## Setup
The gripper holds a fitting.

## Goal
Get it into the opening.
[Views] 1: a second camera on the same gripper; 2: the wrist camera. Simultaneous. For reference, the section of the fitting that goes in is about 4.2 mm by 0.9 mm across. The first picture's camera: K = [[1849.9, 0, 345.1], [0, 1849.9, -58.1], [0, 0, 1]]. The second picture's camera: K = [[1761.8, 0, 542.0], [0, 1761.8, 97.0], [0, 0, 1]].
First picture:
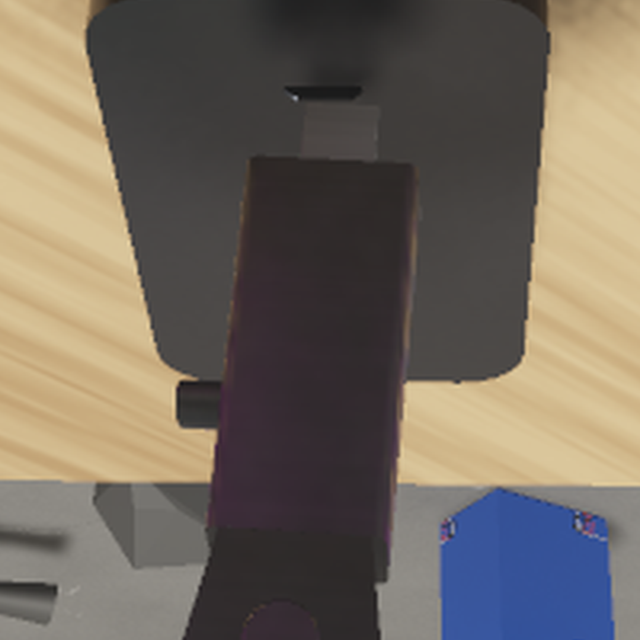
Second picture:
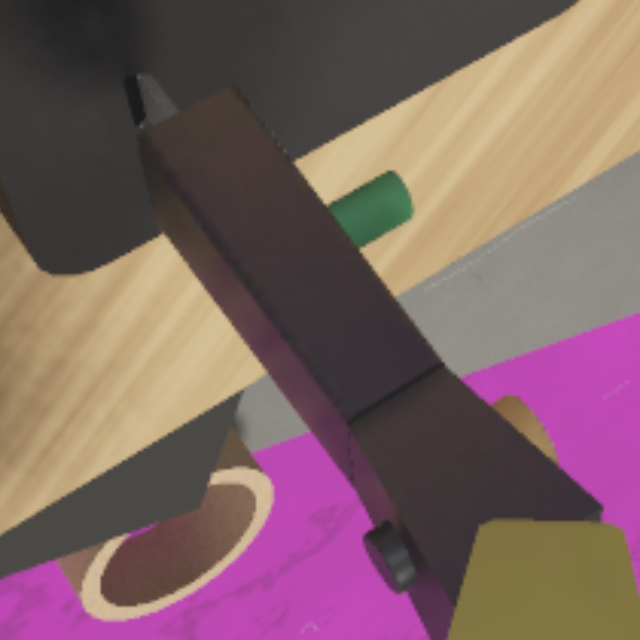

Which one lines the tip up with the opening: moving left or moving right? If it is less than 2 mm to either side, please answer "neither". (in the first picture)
neither
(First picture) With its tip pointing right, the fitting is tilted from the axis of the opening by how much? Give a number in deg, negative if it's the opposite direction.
+3
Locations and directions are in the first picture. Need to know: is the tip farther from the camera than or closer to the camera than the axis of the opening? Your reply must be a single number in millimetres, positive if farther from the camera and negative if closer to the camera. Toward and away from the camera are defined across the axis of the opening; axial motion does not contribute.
+0.3
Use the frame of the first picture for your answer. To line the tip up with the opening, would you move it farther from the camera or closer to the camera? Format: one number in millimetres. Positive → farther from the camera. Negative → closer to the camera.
-0.3
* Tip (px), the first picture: (343, 108)
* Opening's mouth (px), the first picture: (323, 93)
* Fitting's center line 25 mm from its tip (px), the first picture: (301, 526)
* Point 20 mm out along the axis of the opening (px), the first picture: (310, 415)
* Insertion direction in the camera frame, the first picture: [0.02, -0.76, 0.65]
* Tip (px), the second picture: (147, 92)
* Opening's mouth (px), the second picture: (139, 99)
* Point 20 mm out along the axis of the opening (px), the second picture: (319, 331)
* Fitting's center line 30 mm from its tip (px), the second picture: (437, 479)
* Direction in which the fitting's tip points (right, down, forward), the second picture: [-0.59, -0.66, 0.46]
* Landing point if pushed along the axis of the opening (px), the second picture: (141, 84)
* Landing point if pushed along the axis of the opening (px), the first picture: (343, 97)
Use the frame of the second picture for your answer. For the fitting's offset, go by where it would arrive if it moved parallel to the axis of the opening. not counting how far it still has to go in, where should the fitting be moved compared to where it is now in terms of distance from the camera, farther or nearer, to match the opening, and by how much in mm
farther, 1.0 mm
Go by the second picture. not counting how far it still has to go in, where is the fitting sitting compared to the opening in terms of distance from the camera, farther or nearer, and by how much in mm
nearer, 1.0 mm
